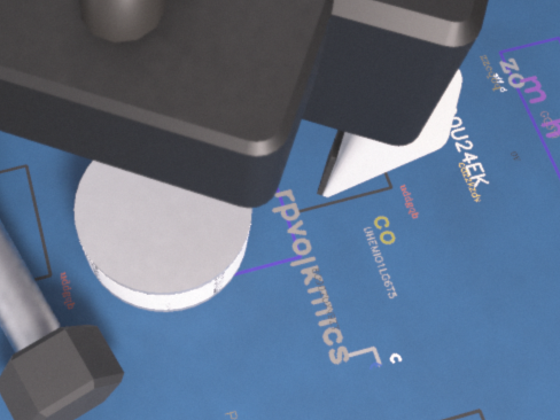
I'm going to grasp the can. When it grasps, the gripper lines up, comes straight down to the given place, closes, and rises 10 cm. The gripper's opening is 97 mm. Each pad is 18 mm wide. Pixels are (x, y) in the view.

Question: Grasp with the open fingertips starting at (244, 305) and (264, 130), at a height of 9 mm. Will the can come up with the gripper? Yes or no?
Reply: No
